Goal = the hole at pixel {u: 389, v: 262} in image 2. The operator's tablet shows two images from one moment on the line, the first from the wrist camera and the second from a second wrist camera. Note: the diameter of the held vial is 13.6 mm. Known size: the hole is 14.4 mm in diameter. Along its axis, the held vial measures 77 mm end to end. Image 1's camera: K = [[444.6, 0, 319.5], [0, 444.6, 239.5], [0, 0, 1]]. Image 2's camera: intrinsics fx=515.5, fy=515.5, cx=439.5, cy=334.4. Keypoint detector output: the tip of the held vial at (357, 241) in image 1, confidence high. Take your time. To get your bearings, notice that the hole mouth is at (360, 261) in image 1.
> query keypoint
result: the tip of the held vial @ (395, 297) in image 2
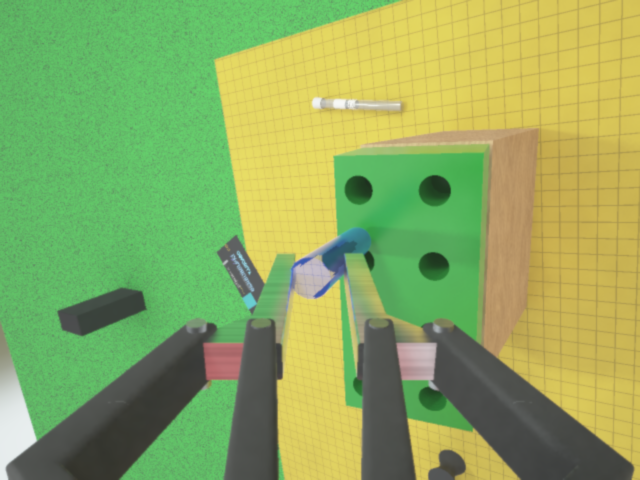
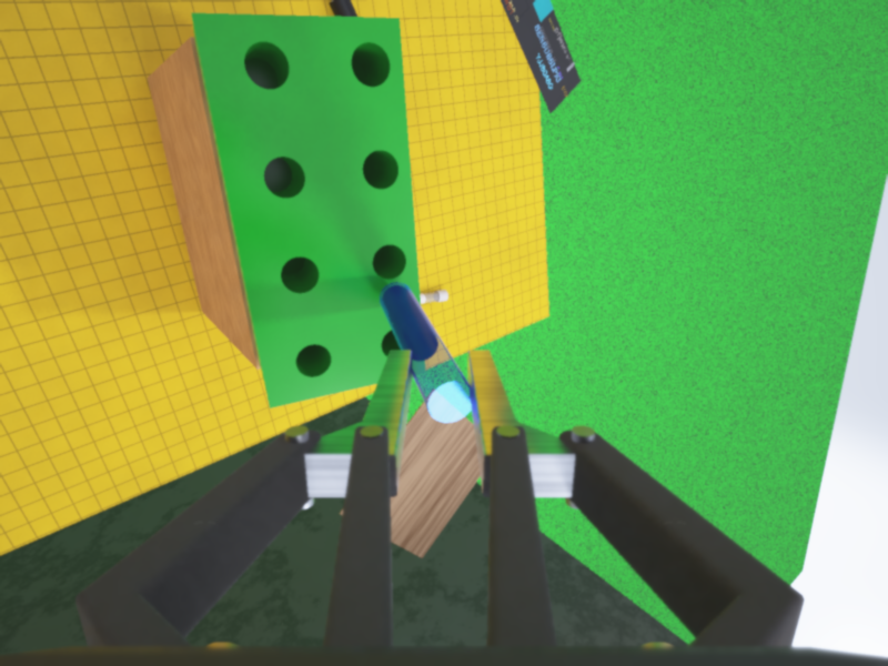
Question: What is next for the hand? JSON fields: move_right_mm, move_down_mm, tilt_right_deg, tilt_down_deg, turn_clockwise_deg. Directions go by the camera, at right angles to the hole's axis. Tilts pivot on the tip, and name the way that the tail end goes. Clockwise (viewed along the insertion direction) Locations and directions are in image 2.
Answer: {"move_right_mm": 0.3, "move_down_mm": -12.8, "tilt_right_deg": 7, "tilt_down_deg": -7, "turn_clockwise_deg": 0}
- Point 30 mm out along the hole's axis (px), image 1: (340, 282)
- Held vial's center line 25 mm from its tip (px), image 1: (345, 250)
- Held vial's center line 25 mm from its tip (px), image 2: (409, 323)
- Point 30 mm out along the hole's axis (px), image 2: (414, 277)
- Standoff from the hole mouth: 7.6 mm
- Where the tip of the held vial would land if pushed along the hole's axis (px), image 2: (389, 292)
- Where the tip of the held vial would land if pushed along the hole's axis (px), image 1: (362, 236)
